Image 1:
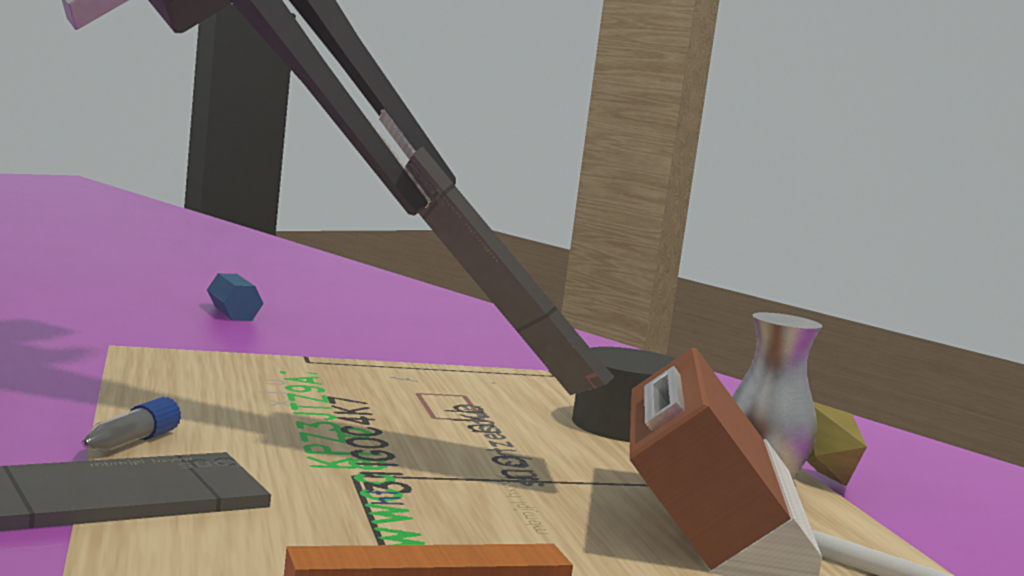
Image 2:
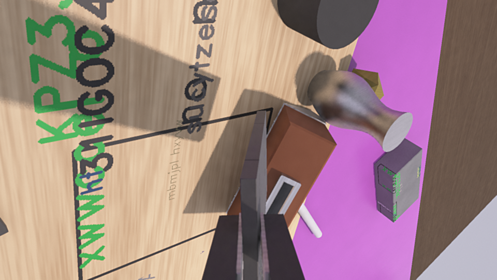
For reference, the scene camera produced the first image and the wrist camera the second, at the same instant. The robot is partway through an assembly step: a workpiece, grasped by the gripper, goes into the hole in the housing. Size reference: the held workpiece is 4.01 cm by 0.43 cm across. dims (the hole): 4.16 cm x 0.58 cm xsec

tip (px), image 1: (591, 386)
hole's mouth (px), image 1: (660, 392)
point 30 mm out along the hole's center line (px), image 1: (604, 317)
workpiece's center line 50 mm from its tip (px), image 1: (499, 276)
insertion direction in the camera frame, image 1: [0.59, 0.80, 0.07]
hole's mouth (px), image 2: (271, 216)
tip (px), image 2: (262, 150)
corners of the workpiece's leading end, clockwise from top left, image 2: (257, 110), (266, 110), (267, 188), (258, 188)
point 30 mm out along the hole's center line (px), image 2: (273, 245)
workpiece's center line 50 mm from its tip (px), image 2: (257, 184)
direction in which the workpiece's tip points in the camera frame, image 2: [0.07, -0.24, 0.97]
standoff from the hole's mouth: 8.2 mm
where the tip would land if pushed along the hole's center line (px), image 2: (262, 145)
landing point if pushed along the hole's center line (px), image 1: (605, 405)
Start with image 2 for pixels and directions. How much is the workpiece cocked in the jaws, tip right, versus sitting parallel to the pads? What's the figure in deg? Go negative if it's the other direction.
4
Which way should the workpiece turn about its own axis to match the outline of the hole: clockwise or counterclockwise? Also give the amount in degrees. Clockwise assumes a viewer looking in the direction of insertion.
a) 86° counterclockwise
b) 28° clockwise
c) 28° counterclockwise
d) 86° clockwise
b
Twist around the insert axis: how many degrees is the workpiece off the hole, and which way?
28°, counterclockwise
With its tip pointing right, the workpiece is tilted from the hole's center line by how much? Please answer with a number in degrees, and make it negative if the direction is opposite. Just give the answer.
2
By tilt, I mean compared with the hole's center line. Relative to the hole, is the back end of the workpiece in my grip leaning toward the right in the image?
No
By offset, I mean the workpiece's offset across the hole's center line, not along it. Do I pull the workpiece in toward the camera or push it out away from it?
Push it out away from the camera, 40.9 mm.
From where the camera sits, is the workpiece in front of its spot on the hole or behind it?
in front
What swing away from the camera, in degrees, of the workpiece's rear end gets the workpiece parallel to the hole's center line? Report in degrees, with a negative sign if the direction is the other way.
3
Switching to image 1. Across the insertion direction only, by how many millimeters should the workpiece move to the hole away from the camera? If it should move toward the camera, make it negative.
-37.2 mm
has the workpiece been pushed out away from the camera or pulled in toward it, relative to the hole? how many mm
pushed out away from the camera, 37.2 mm
